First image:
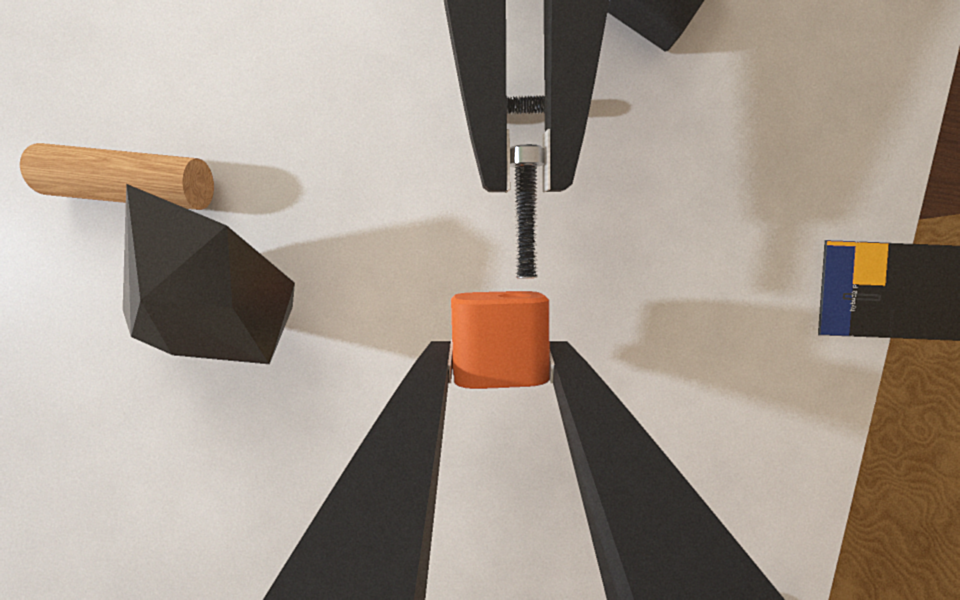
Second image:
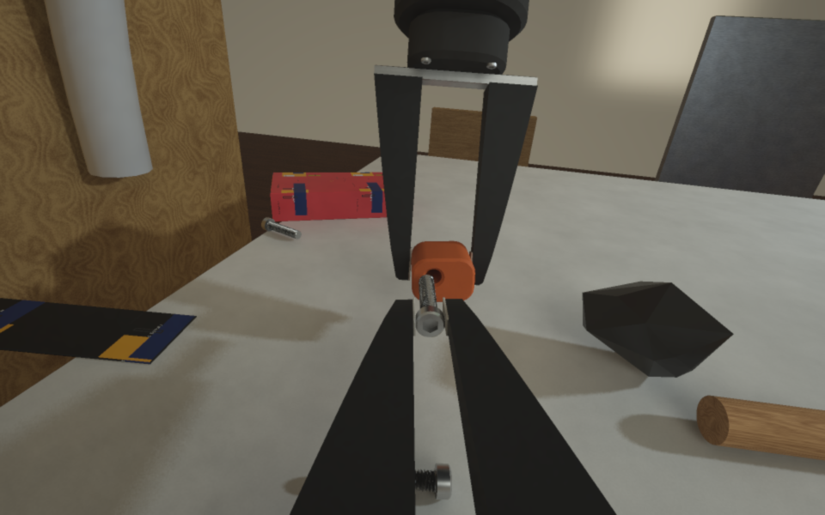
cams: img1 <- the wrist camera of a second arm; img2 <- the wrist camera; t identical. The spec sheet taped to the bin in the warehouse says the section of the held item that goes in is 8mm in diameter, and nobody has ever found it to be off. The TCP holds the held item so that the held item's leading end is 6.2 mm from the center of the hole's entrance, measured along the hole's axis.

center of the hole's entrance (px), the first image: (514, 295)
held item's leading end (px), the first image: (526, 277)
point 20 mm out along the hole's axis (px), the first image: (513, 237)
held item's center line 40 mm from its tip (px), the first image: (525, 158)
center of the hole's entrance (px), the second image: (433, 277)
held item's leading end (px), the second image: (426, 281)
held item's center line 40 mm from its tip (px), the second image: (429, 321)
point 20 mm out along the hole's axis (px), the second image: (435, 294)
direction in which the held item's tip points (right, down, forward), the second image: [-0.01, -0.36, 0.93]
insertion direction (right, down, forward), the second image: [-0.01, -0.36, 0.93]
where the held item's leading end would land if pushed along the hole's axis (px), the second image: (425, 276)
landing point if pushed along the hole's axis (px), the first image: (526, 295)
